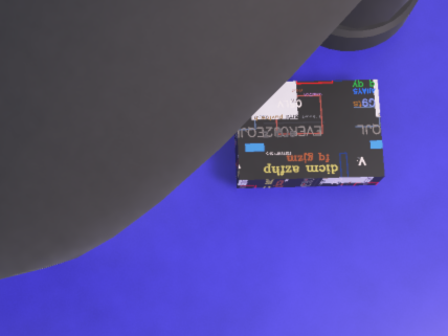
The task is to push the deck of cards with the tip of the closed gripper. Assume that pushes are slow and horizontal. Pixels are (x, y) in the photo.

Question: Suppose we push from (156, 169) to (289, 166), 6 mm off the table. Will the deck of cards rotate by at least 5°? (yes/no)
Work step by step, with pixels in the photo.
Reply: In the photo, it goes mostly right.
The center of mass is at (306, 134).
The push's line passes below the center of mass.
Pushing right, below the center of mass, turns it counterclockwise.
Answer: yes
